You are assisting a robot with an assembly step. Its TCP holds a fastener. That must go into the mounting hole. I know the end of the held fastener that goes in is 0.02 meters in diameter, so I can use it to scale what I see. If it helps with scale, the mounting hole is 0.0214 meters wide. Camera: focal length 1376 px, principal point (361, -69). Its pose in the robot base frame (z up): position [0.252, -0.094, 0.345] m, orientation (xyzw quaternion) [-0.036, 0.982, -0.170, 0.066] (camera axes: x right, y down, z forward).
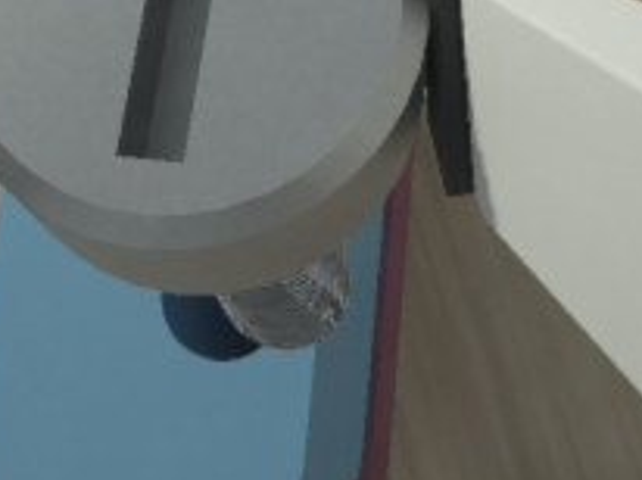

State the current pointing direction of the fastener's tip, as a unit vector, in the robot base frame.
[0.09, 0.09, -0.99]
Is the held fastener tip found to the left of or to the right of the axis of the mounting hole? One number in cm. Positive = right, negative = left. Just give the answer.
+1.26
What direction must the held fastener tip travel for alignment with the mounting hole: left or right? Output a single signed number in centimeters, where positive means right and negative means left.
-1.26
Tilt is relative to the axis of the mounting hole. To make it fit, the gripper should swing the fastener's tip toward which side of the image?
Right
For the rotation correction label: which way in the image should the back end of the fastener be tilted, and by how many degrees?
Left, 6°
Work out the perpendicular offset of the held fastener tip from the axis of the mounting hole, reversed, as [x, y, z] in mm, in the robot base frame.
[12.5, 0.9, 0.0]
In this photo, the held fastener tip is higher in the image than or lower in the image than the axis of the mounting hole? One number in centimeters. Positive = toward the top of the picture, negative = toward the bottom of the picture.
-0.03
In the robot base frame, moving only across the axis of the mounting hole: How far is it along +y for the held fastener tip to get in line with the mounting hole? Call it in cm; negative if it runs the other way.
+0.09
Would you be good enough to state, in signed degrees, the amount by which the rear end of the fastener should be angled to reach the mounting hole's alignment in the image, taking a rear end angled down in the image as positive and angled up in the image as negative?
+5°
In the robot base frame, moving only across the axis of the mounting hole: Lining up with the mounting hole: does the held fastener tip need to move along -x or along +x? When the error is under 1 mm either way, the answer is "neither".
+x
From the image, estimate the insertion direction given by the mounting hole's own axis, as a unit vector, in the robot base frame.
[0.00, 0.00, -1.00]
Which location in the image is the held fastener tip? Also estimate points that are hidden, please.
(288, 286)
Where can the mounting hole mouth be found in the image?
(224, 293)
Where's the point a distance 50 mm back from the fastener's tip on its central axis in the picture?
(259, 210)
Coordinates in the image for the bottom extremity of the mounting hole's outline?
(222, 361)
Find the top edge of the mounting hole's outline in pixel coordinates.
(227, 227)
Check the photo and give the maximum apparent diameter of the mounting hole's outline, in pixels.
135 px
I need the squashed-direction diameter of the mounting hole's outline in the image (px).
126 px
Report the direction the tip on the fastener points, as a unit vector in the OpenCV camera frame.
[0.02, 0.42, 0.91]
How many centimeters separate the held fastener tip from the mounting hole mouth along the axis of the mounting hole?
Hard to tell when looking along the axis: roughly 0.40 to 2.90 cm. A side view would settle it.
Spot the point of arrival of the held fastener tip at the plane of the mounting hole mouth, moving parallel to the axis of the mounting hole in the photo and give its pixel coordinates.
(300, 294)
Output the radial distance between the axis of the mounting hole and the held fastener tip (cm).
1.26 cm
